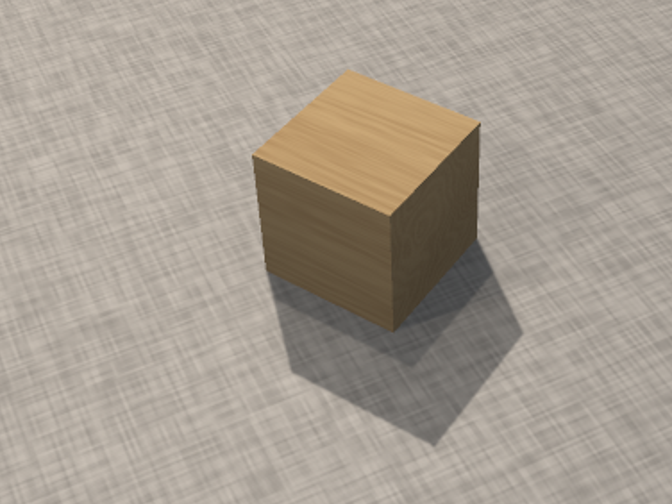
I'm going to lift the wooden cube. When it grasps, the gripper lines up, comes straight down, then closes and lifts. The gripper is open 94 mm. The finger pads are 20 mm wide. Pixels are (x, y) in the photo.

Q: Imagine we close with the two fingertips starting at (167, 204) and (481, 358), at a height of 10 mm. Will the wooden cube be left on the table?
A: No
